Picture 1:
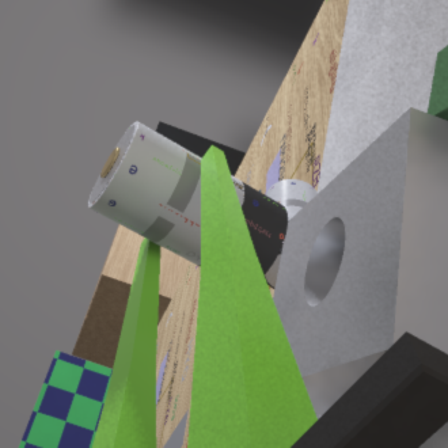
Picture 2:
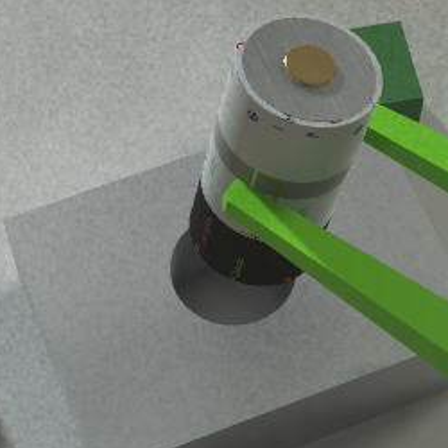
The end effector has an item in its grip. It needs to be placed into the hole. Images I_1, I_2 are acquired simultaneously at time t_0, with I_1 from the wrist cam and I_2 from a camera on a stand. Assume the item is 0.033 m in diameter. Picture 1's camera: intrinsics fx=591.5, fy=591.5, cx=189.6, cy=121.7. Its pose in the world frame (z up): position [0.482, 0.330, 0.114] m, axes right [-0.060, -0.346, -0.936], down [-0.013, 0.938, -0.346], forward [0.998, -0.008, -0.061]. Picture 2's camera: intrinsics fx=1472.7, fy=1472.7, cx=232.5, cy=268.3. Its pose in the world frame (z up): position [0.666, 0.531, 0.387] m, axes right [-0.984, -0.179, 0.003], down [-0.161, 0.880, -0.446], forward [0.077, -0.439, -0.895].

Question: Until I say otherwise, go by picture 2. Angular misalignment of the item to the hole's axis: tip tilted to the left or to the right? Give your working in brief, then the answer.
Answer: Tip at (253, 232)
50 mm back along its center line: (298, 101)
If it were straight, that would be at (257, 125)
The difference has a component of 40.8 px to the right
At about 4.54 px/mm, that's 40.8 / 4.54 = 9.0 mm
Its rear end leans asin(9.0 / 50) = 10° that way, so its tip points to the left
Answer: left
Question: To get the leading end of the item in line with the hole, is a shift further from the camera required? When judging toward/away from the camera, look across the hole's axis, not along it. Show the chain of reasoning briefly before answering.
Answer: Picture 2: tip at (253, 232), hole at (233, 267)
Picture 1: tip at (260, 245), hole at (323, 260)
Let g be the gap along the axis, d the offset away from picture 2's camera, and s the offset to the right in picture 2
s ≈ 5.1 mm
In picture 2 it looks 8.9 mm out along the axis: 0.45 g + 0.89 d - 0.01 s = 8.9
In picture 1 it looks 22.2 mm out along the axis: 0.94 g + 0.01 d - 0.34 s = 22.2
Solving: g = 25.5 mm, d = -2.8 mm
Answer: yes
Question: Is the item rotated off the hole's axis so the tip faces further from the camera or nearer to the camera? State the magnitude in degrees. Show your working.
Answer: Tip at (253, 232)
50 mm back along its center line: (298, 101)
If it were straight, that would be at (257, 125)
The difference has a component of 27.9 px further from the camera
At about 3.85 px/mm, that's 27.9 / 3.85 = 7.2 mm
Its rear end leans asin(7.2 / 50) = 8° that way, so its tip points nearer to the camera
Answer: 8° nearer
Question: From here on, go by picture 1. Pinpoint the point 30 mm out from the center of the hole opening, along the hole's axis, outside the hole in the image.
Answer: (248, 233)
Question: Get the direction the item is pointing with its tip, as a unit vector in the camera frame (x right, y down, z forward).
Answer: [0.84, 0.50, 0.21]
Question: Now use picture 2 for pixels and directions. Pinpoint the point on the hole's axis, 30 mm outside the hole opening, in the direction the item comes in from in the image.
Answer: (233, 213)
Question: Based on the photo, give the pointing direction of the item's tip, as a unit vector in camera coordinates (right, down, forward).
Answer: [-0.19, 0.56, 0.81]
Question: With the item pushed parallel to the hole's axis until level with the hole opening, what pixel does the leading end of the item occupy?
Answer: (252, 276)
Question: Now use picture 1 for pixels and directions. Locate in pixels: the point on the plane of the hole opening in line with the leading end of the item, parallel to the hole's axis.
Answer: (326, 269)
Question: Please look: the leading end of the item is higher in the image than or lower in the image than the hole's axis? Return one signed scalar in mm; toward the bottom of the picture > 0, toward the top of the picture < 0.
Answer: 2.5
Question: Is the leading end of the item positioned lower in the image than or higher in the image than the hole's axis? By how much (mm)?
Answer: 2.5 mm lower
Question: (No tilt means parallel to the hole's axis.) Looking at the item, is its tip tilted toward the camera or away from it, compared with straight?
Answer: away
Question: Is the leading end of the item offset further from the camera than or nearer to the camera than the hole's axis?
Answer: nearer
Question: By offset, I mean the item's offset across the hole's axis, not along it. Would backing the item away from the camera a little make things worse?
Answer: No
